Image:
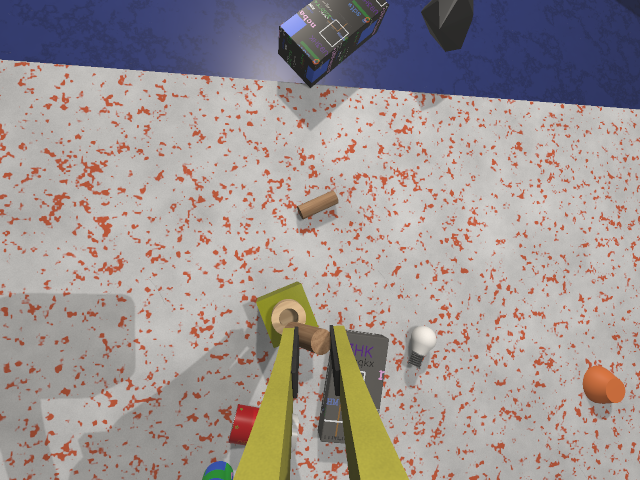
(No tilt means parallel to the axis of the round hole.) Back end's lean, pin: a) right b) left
a

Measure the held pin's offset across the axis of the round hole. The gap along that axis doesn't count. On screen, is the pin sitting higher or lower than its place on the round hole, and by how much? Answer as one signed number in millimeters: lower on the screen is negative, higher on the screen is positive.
-4 mm

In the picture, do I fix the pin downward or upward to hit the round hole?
Fix it upward in the picture.

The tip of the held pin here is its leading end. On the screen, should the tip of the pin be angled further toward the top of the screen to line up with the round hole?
Yes

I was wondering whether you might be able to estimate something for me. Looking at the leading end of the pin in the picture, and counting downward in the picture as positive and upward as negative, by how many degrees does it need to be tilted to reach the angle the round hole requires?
-3°
